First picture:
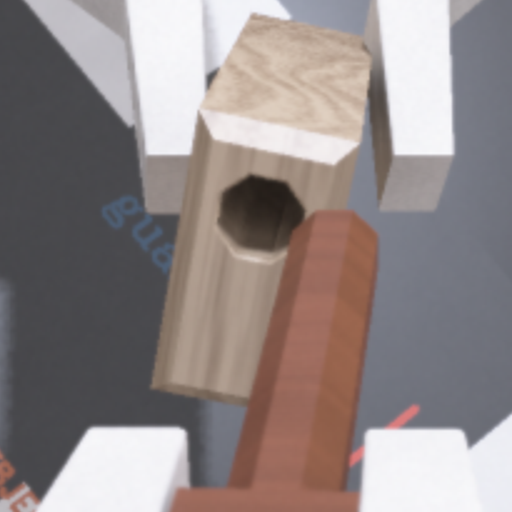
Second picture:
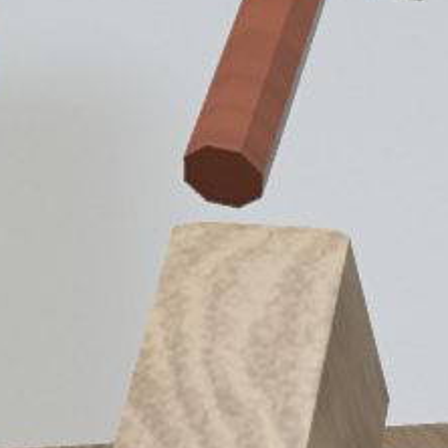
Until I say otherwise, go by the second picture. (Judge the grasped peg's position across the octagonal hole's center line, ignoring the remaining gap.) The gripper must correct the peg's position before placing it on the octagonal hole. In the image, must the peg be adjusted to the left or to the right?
To the right
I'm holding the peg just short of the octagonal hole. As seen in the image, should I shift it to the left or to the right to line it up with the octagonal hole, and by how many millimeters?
To the right, 7.8 mm
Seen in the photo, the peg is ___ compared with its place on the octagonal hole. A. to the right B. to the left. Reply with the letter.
B
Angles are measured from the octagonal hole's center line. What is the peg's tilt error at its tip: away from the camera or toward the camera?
The tip is off by 7° toward the camera.
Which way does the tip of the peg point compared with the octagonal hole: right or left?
Left
